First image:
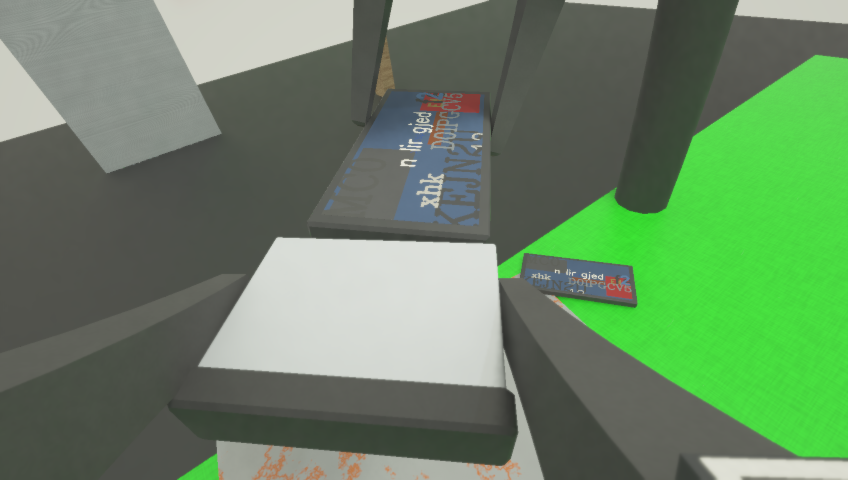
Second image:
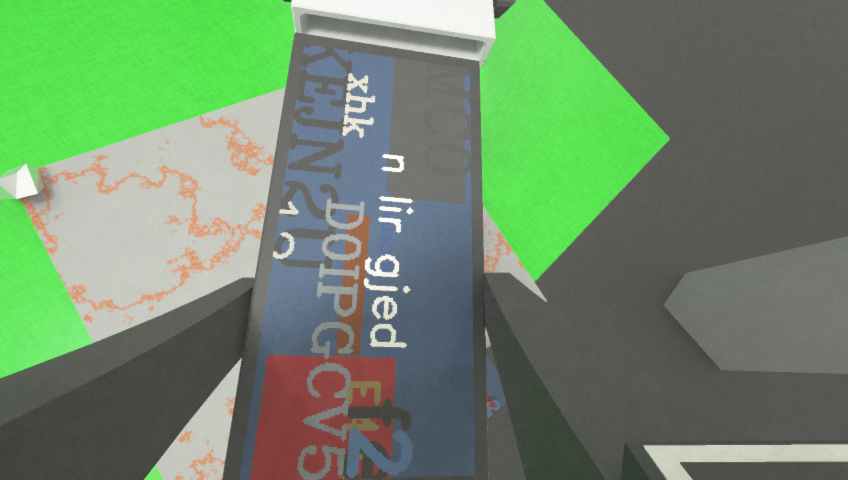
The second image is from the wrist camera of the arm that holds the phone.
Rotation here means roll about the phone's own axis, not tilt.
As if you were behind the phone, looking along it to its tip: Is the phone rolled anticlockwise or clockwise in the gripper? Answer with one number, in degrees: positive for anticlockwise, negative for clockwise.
-12
